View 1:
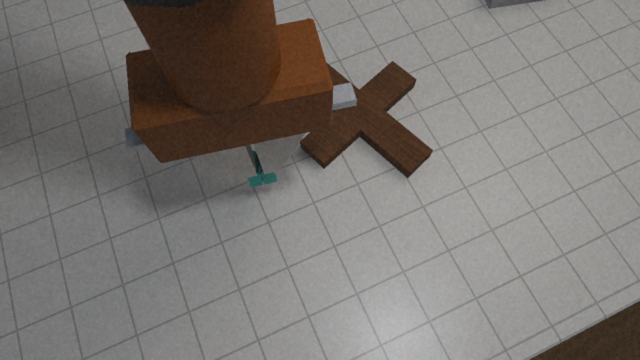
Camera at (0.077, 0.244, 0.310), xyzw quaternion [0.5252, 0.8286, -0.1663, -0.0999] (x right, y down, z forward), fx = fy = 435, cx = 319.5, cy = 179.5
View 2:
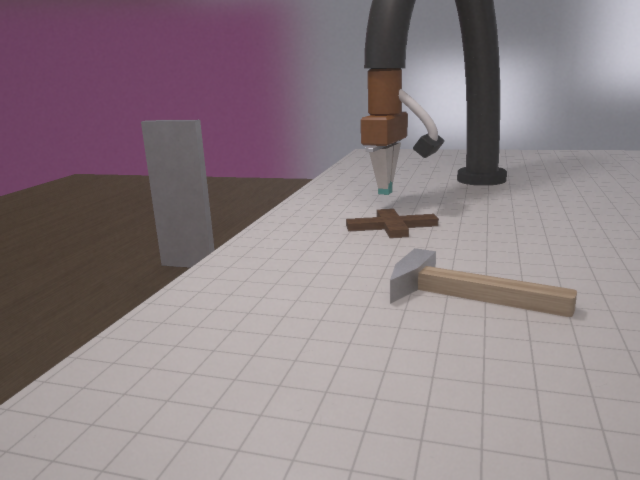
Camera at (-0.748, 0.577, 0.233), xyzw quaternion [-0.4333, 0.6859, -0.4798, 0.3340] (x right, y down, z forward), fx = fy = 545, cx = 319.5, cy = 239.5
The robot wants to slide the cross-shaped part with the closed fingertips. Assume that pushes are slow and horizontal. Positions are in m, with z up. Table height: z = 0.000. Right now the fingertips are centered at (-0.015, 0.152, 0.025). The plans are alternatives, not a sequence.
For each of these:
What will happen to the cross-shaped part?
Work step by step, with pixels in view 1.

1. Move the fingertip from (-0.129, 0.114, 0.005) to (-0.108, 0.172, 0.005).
Center of mass: (359, 113)
Path: (289, 55) to (340, 98)
The line of the push goes through the center of mass.
That leaves almost no lever to turn it.
Answer: It slides along with almost no turn.

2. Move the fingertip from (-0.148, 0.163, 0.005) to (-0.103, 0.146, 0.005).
Center of mass: (359, 113)
Path: (350, 58) to (310, 91)
Looking along the push, its line passes 0.043 m right of the center of mass.
Pushing on the right turns it counterclockwise.
Answer: It slides, and turns counterclockwise by about 30° (seen from above).

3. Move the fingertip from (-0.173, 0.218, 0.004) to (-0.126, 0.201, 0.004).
Center of mass: (359, 113)
Path: (421, 59) to (381, 94)
Looking along the push, its line passes 0.001 m left of the center of mass.
That leaves almost no lever to turn it.
Answer: It slides along with almost no turn.

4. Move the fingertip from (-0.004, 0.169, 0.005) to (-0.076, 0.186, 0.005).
Center of mass: (359, 113)
Path: (279, 205) to (339, 135)
The line of the push goes through the center of mass.
That leaves almost no lever to turn it.
Answer: It slides along with almost no turn.

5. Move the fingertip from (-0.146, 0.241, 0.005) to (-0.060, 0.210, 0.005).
Center of mass: (359, 113)
Path: (436, 92) to (359, 164)
Looking along the push, its line passes 0.031 m left of the center of mass.
Pushing on the left turns it clockwise.
Answer: It slides, and turns clockwise by about 45° (seen from above).

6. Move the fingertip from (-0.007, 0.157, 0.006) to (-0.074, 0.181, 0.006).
Center of mass: (359, 113)
Path: (265, 195) to (333, 134)
The line of the push goes through the center of mass.
That leaves almost no lever to turn it.
Answer: It slides along with almost no turn.
